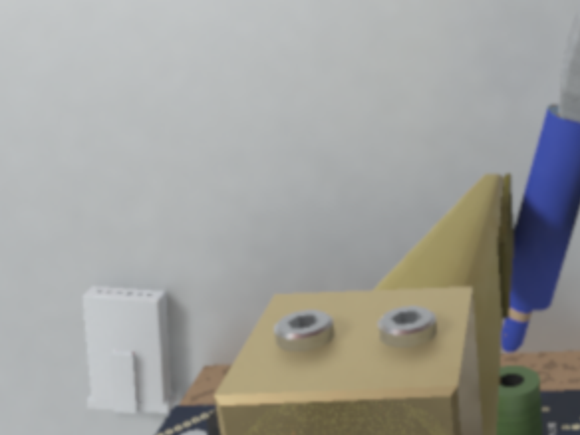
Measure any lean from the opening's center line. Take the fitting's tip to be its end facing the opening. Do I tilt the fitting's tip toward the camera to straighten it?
Yes.
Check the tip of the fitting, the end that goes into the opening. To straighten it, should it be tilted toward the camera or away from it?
Toward the camera
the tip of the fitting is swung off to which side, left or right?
left
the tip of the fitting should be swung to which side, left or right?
right
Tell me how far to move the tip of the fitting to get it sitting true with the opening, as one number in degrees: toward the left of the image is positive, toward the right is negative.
-16.8°
